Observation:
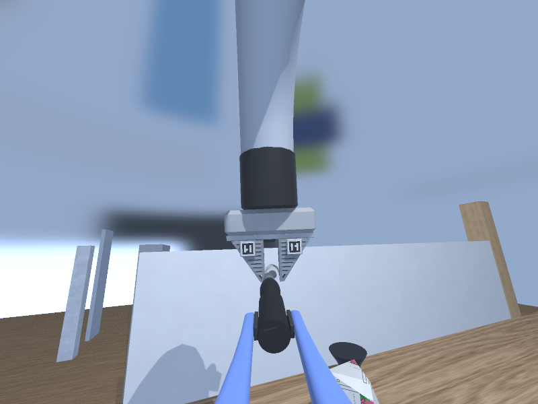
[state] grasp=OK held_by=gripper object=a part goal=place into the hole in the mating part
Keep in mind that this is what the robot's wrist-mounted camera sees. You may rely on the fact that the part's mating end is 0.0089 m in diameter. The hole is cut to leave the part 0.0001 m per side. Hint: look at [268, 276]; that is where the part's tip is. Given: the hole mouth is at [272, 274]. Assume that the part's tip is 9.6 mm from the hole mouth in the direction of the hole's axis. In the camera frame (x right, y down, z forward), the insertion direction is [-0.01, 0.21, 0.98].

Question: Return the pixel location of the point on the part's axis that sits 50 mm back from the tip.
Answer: [270, 298]
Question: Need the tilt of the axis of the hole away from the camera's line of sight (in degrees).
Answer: 7.9°
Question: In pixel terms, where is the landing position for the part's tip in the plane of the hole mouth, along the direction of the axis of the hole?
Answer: [268, 275]
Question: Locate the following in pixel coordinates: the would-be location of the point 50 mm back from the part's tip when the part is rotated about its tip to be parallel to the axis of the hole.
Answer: [268, 286]
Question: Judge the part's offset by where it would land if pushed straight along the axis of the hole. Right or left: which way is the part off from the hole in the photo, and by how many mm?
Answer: Left, 3.9 mm
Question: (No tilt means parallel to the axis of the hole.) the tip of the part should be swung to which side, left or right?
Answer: right
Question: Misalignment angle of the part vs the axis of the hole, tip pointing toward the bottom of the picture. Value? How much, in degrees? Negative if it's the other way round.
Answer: -10.7
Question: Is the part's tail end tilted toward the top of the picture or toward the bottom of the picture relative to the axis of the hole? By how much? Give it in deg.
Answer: down, 10.7°
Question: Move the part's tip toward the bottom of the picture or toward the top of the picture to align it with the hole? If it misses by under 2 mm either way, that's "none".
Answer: none
